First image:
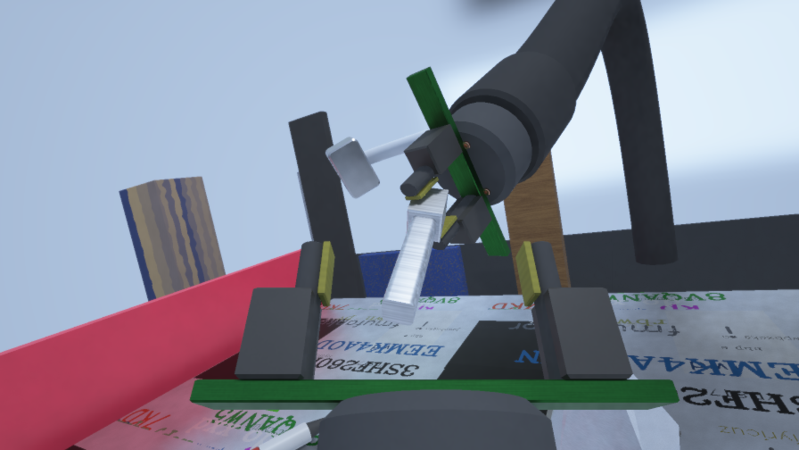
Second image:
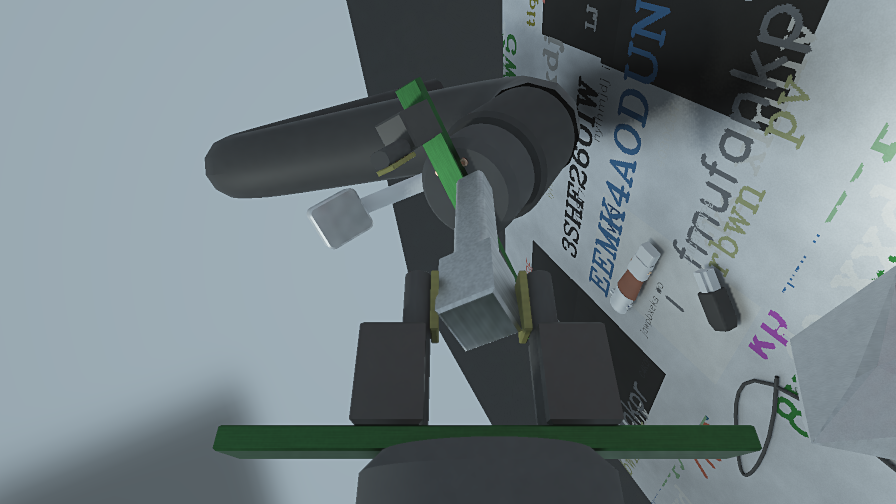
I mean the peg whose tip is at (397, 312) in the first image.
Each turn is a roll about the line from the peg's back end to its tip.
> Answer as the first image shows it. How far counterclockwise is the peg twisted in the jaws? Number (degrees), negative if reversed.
-29

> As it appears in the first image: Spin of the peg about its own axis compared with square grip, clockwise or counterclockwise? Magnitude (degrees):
29° clockwise
